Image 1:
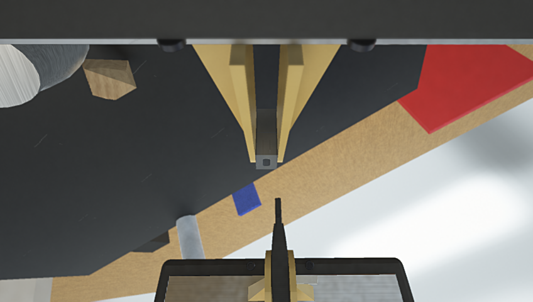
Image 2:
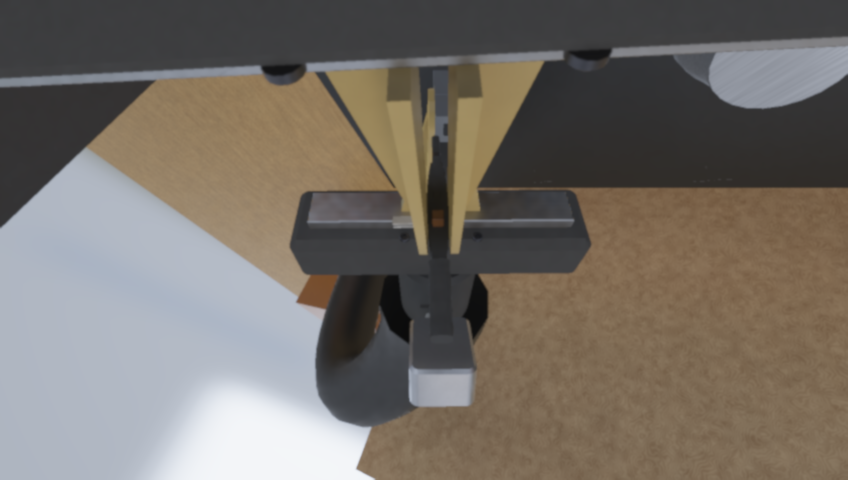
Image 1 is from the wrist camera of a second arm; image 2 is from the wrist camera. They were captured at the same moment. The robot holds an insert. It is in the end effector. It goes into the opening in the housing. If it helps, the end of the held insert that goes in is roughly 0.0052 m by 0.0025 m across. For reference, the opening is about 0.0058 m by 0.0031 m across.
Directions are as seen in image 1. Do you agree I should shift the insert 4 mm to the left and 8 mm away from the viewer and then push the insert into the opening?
Not yet. That move goes the wrong way. Tilt the insert's tail end 2 deg away from the viewer, pivoting on its tip. Roll it 3 deg clockwise, as seen from its tail end. Shift the insert 4 mm to the left and 8 mm toward the viewer. Then push it straight in.

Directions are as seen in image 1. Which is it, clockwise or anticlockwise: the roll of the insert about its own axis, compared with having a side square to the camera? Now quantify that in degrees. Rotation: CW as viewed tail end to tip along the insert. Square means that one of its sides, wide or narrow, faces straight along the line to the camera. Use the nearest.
Hard to tell from this view: somewhere between 13 deg clockwise and 24 deg anticlockwise. A closer look or another angle would help.
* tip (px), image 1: (277, 200)
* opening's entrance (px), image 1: (266, 162)
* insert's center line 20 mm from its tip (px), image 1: (279, 252)
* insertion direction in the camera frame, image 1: [0.00, -0.84, 0.54]
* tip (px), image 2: (435, 141)
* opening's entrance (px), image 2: (447, 129)
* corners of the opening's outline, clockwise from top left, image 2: (443, 123), (452, 123), (451, 136), (442, 136)
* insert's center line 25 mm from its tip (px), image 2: (437, 209)
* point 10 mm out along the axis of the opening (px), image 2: (448, 151)
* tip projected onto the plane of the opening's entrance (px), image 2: (434, 111)
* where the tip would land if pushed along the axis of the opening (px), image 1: (277, 171)

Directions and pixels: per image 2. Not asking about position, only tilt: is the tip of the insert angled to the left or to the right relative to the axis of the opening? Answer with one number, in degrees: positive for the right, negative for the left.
0
